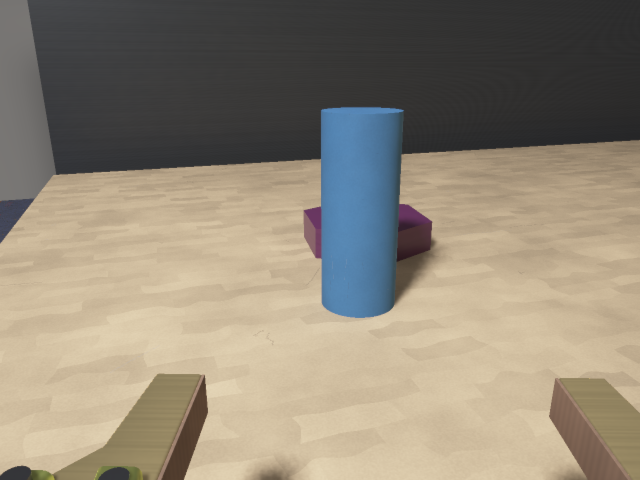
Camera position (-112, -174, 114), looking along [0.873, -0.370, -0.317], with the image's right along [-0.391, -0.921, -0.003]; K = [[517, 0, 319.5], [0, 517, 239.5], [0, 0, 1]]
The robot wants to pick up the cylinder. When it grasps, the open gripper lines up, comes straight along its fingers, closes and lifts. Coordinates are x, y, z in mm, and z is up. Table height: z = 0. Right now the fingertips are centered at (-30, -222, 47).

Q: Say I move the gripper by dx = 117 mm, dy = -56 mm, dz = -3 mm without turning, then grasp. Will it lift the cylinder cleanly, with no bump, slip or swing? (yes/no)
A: no

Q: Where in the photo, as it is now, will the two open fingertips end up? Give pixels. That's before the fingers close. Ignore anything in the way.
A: (280, 228) and (441, 228)

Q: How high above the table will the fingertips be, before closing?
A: 44 mm
